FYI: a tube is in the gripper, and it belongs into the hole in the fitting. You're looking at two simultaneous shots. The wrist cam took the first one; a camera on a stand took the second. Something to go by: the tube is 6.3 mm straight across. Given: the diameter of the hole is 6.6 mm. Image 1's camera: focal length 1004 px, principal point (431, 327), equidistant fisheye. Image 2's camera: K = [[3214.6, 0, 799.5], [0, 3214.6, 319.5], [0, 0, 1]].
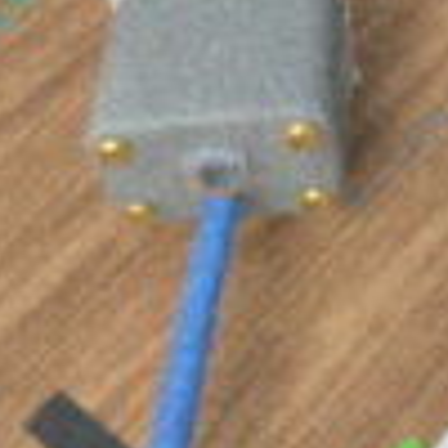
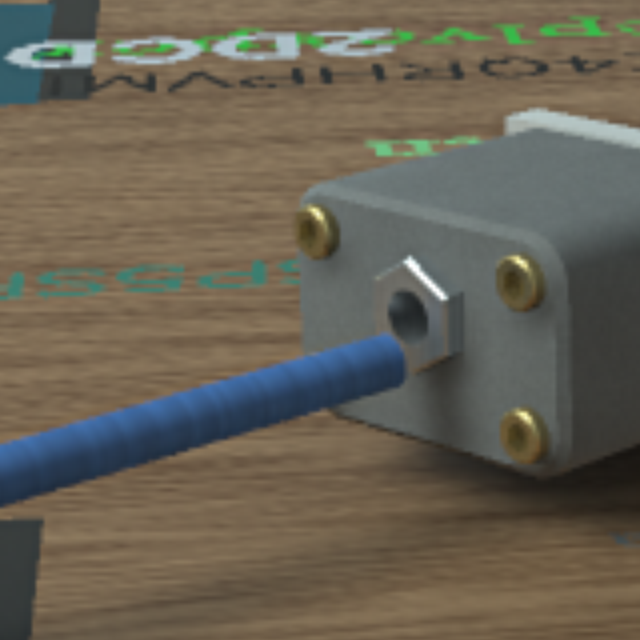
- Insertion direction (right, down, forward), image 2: [0.64, -0.22, 0.74]
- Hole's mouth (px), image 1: (216, 177)
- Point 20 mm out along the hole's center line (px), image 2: (274, 358)
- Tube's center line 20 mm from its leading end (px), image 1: (199, 306)
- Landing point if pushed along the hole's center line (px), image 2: (411, 354)
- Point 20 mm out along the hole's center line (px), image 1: (206, 273)
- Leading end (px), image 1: (221, 207)
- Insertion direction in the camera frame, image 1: [-0.04, -0.86, 0.50]
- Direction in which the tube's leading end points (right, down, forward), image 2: [0.73, -0.23, 0.64]
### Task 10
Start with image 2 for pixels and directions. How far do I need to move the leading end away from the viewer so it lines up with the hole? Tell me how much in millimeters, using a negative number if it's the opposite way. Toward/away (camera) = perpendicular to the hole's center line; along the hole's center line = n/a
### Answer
-1.3
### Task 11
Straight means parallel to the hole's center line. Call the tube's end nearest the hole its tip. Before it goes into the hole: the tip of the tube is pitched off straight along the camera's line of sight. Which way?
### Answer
Toward the lens
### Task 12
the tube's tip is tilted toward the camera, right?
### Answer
yes
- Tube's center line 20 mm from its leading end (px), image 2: (241, 404)
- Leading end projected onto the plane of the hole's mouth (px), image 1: (223, 192)
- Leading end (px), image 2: (390, 360)
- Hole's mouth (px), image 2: (408, 317)
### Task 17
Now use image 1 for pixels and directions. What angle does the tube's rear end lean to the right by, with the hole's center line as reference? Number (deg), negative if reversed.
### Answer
-6
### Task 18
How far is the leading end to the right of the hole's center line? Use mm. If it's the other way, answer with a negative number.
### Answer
1.5
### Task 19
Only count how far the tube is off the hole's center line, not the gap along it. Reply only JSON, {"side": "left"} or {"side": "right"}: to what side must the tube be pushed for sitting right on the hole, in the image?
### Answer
{"side": "left"}
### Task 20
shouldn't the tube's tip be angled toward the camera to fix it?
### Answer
no
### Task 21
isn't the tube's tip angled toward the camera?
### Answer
yes
